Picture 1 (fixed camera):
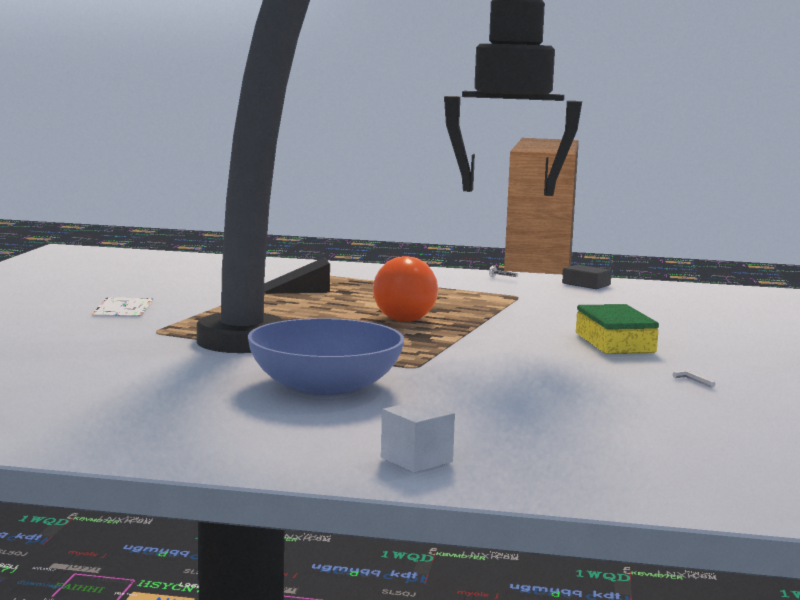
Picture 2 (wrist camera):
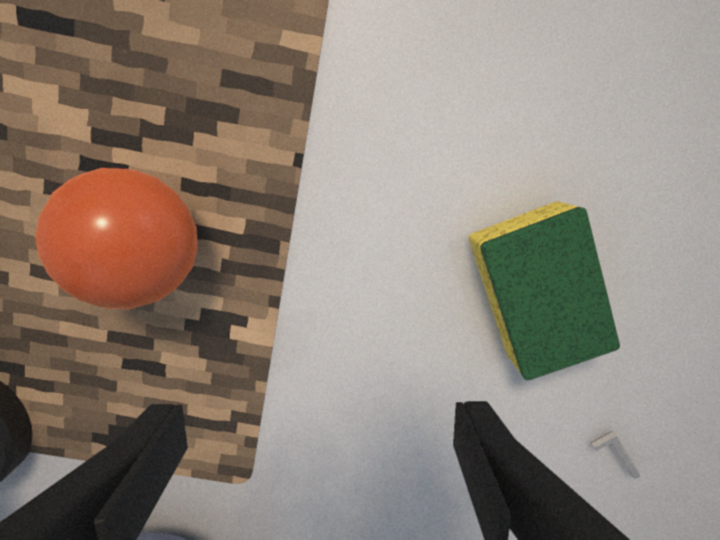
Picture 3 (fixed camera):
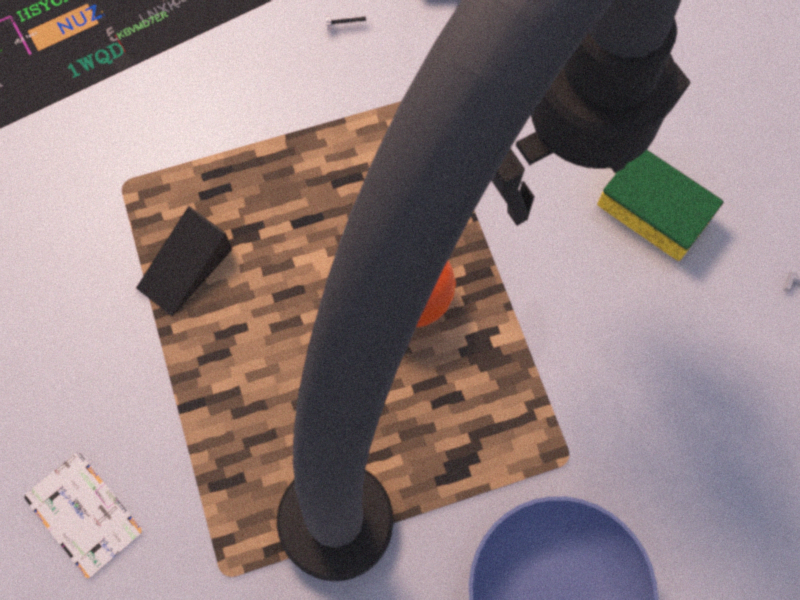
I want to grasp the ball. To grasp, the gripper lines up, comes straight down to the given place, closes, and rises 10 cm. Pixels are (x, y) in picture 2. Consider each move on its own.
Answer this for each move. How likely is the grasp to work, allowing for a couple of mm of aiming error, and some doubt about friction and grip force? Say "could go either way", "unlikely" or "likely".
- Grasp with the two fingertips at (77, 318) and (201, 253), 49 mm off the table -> unlikely
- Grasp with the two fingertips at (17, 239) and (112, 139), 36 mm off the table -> unlikely
